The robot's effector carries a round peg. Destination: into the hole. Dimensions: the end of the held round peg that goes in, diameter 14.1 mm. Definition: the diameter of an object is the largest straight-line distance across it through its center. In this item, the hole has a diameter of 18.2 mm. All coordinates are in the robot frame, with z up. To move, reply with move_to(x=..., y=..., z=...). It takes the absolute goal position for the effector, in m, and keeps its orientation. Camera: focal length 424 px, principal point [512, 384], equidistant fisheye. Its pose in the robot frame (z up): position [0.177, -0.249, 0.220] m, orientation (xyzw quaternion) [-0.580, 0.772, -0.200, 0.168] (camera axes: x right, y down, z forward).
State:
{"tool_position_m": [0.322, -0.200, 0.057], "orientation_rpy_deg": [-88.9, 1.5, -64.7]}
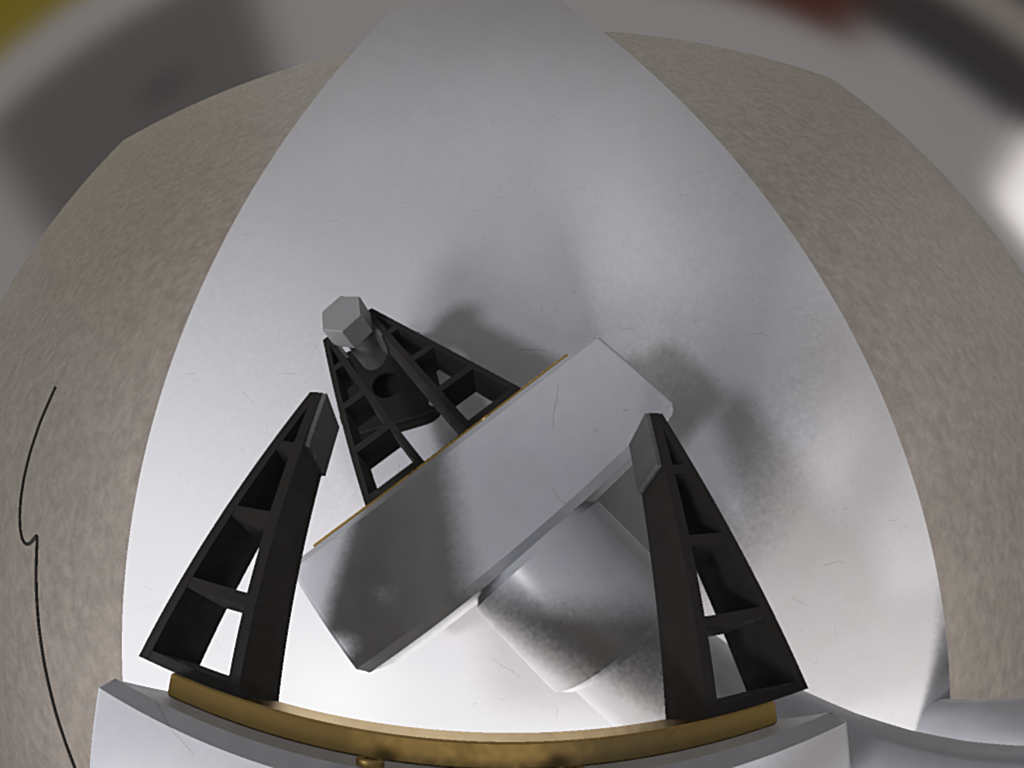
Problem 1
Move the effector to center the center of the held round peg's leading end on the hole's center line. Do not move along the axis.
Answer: move_to(x=0.321, y=-0.200, z=0.057)
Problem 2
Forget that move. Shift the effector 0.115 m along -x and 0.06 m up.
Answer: move_to(x=0.207, y=-0.200, z=0.117)
